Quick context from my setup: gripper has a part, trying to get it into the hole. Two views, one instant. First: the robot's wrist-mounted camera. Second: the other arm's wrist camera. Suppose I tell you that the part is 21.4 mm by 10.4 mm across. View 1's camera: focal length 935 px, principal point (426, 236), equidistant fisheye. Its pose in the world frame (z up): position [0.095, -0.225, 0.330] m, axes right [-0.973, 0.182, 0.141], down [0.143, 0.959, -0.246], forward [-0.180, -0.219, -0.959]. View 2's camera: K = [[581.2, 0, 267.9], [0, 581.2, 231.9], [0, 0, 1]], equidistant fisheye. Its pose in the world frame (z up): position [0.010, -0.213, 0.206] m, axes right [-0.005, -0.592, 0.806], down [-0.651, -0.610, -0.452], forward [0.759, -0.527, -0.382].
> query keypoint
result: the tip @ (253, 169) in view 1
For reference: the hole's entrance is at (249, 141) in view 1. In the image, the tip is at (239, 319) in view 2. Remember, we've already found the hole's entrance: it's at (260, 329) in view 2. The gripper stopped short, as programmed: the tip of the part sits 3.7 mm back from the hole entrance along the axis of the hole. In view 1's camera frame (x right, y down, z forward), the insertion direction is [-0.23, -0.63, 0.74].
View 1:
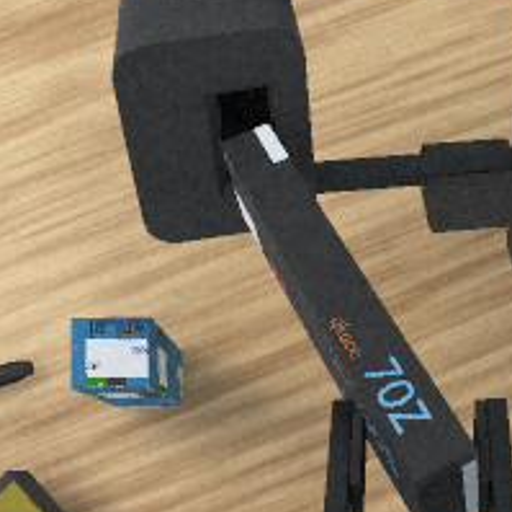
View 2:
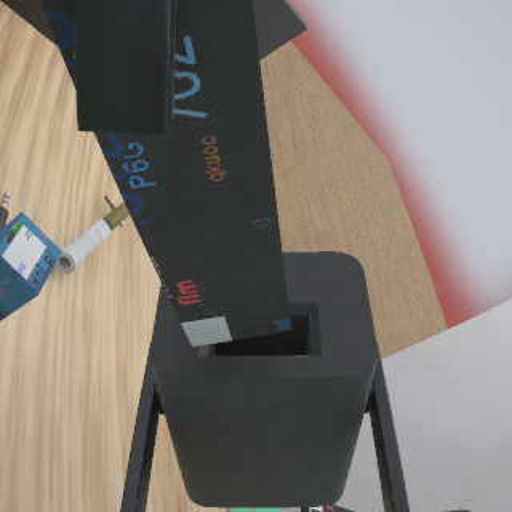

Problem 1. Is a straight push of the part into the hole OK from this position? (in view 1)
No. Tilt the part's back end 15 deg left and 5 deg towards the camera, pivoting on its tip. Twist it 7 deg clockwise, as seen from its back end. Move the part 5 mm towards the camera. Then push it straight in.
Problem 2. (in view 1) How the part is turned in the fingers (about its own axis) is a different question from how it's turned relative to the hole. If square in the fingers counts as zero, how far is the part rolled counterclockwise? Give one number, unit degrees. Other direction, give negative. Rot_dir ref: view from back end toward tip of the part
5
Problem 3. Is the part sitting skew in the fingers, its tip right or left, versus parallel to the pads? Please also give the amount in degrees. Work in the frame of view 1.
Left, 27 deg
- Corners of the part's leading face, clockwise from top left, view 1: (223, 142), (263, 125), (281, 194), (244, 210)
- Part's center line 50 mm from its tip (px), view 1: (353, 338)
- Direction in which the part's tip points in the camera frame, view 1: [-0.47, -0.63, 0.62]
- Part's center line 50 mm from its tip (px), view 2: (197, 168)
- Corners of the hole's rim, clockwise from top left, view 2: (210, 309), (309, 309), (312, 349), (207, 350)
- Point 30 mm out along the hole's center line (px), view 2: (258, 226)
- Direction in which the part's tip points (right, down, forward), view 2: [0.08, 0.57, 0.82]
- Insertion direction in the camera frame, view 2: [0.00, 0.76, 0.65]
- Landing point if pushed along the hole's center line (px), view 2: (239, 329)
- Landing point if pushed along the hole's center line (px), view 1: (252, 159)
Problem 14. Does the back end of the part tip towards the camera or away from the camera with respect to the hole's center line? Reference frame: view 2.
Towards
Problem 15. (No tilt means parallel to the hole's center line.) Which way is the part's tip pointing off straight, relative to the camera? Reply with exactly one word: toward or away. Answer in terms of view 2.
away
